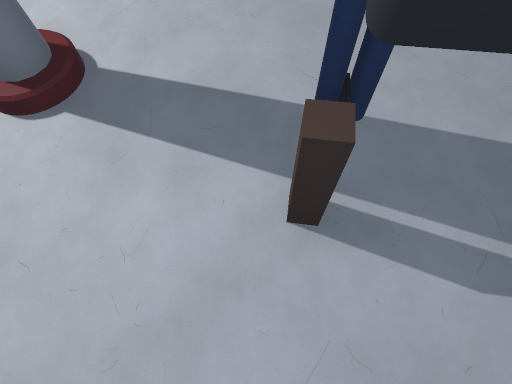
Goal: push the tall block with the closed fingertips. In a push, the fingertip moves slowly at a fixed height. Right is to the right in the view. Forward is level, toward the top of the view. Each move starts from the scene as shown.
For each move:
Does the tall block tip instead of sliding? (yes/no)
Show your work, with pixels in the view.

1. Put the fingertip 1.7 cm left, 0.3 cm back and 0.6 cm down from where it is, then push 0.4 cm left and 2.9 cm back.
Center of mass: (313, 176)
Path: (307, 120) to (304, 161)
The push is 5.9 cm up, and the edge of the base is 1.2 cm past the center of mass.
Tipping takes table friction over about 0.2, and most tables have more.
Answer: yes

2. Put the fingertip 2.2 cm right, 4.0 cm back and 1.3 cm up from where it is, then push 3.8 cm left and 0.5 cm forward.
Center of mass: (313, 176)
Path: (399, 155) to (319, 147)
The push is 7.7 cm up, and the edge of the base is 1.1 cm past the center of mass.
Tipping takes table friction over about 0.1, and most tables have more.
Answer: yes
